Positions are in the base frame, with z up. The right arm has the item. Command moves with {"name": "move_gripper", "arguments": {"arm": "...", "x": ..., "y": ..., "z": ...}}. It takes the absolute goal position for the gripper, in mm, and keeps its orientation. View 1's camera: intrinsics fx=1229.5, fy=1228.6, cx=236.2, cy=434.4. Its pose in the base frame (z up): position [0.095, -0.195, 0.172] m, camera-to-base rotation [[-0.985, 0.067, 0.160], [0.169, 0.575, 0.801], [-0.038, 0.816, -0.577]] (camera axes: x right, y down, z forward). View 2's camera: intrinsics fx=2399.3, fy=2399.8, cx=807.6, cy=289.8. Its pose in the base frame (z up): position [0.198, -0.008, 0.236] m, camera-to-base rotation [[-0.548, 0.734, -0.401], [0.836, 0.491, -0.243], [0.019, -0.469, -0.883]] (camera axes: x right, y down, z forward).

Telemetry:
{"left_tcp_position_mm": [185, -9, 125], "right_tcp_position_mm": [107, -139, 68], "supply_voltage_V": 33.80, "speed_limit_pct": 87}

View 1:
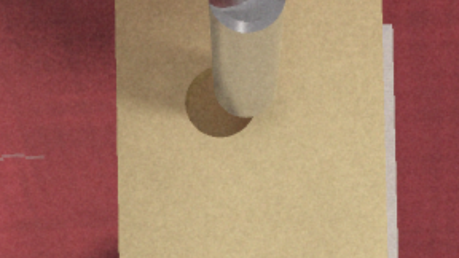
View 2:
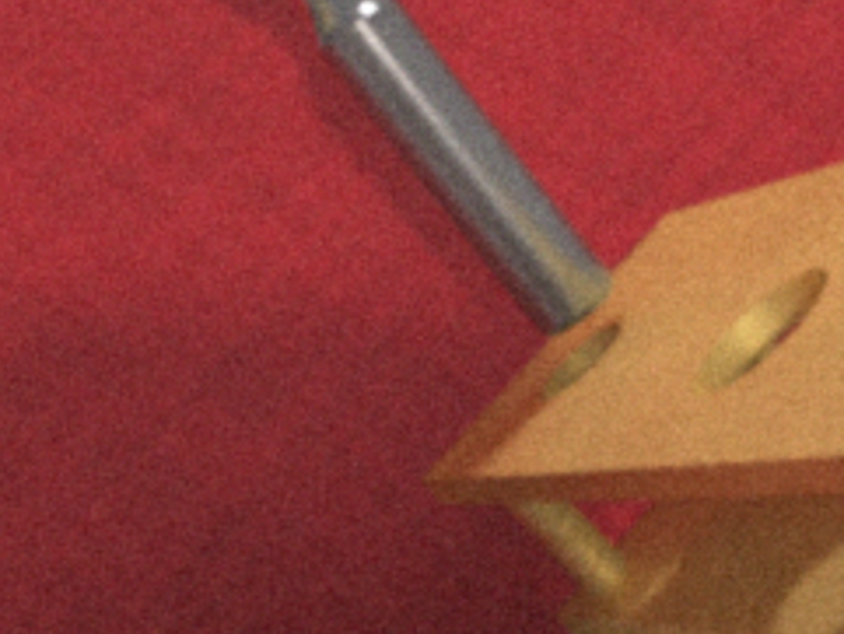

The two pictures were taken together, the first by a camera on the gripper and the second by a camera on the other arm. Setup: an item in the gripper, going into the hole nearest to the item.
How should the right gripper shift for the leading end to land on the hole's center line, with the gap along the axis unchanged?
{"name": "move_gripper", "arguments": {"arm": "right", "x": 111, "y": -139, "z": 69}}
